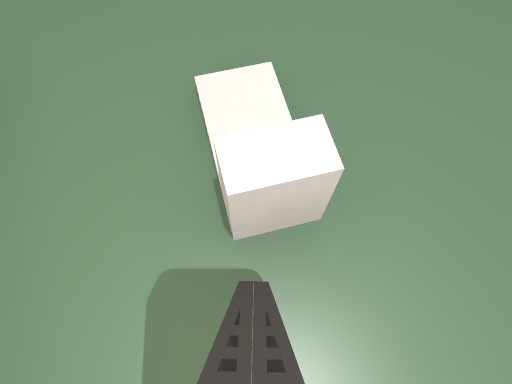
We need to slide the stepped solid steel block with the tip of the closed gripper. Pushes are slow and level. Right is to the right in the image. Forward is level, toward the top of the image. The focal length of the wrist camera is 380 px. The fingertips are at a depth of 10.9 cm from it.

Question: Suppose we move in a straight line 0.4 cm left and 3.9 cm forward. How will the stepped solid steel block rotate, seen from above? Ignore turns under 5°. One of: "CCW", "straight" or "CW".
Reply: CW
